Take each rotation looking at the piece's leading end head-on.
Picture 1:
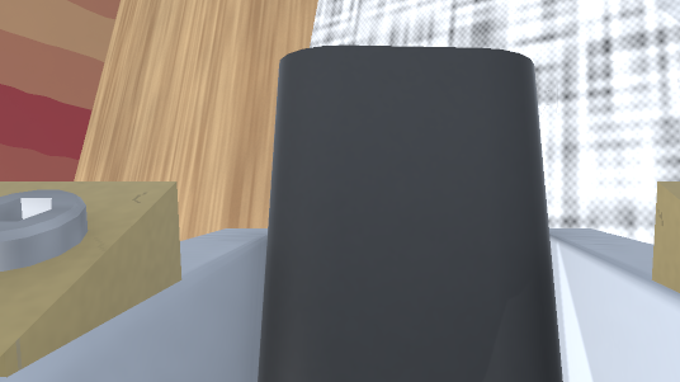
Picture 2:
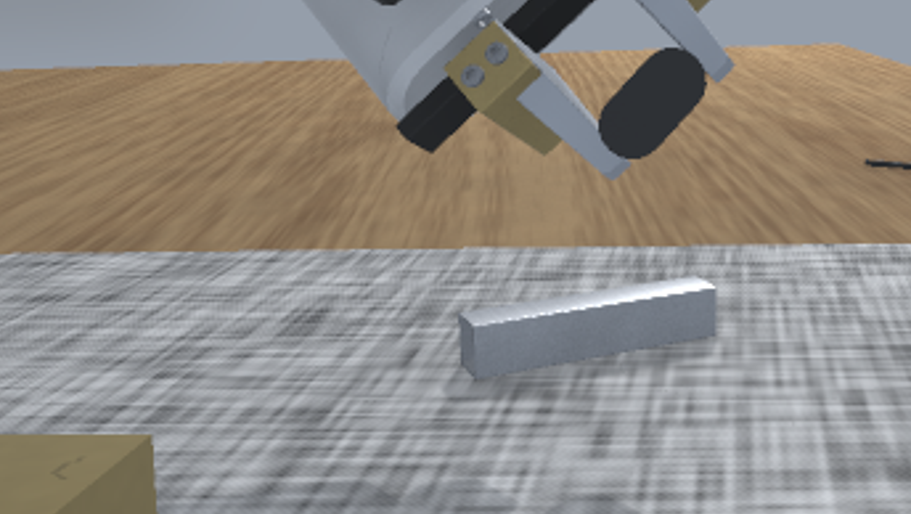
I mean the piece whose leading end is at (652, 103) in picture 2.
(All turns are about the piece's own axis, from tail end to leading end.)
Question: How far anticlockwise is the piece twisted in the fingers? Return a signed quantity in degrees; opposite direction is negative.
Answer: +4
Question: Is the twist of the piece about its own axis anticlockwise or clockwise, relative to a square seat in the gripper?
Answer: Anticlockwise
